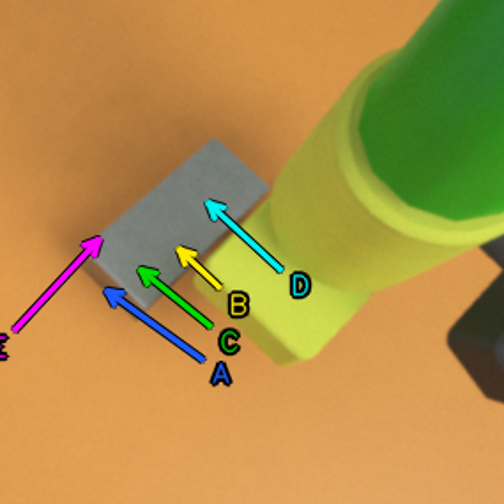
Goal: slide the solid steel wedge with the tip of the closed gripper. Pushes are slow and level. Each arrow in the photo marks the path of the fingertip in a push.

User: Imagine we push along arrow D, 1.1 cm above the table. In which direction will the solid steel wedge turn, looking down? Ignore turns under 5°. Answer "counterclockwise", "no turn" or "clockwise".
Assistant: counterclockwise
